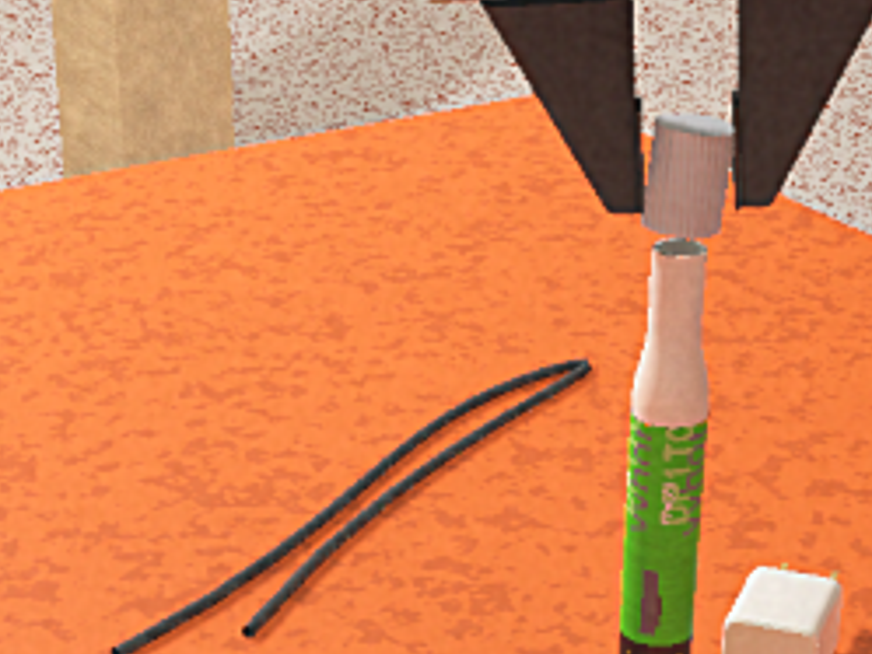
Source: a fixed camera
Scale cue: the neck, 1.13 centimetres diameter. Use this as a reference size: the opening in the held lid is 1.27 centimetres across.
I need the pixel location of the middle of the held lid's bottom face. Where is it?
(679, 225)
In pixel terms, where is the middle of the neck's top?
(679, 247)
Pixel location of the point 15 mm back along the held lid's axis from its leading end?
(691, 154)
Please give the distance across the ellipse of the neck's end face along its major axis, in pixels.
55
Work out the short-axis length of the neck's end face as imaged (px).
19
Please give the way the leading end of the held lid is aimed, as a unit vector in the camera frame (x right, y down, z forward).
[-0.09, 0.89, 0.45]
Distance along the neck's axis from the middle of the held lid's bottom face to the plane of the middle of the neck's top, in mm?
4.1 mm
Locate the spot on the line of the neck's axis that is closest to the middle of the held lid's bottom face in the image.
(680, 228)
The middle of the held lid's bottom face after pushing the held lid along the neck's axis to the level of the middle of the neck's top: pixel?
(678, 244)
